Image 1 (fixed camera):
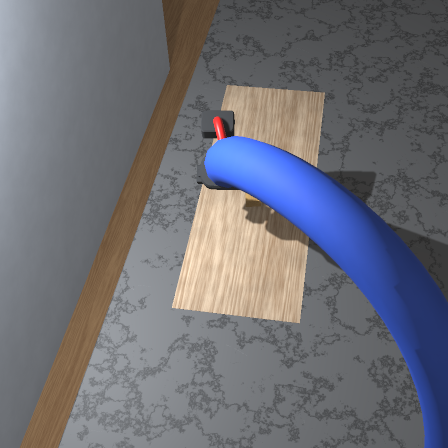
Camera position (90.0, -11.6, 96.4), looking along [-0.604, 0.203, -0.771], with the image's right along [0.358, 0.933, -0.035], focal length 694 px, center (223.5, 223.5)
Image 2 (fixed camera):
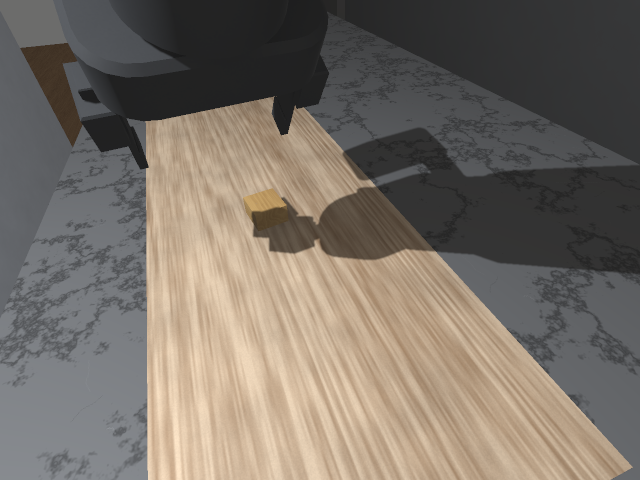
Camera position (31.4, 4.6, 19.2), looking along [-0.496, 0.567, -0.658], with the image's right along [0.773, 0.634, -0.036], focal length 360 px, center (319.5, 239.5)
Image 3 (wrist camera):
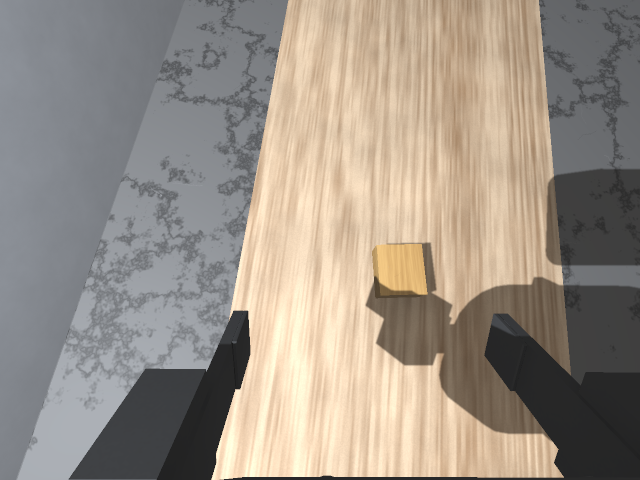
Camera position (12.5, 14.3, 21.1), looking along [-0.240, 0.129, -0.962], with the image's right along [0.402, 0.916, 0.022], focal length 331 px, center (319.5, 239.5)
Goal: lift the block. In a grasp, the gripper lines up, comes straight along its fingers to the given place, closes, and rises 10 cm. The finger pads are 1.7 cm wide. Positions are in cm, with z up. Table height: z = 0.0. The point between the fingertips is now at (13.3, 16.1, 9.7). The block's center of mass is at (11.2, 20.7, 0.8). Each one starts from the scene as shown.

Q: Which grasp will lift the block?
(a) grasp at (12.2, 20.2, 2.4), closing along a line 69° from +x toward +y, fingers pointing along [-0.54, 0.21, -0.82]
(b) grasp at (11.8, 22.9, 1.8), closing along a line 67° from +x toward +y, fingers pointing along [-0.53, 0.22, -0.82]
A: (b)
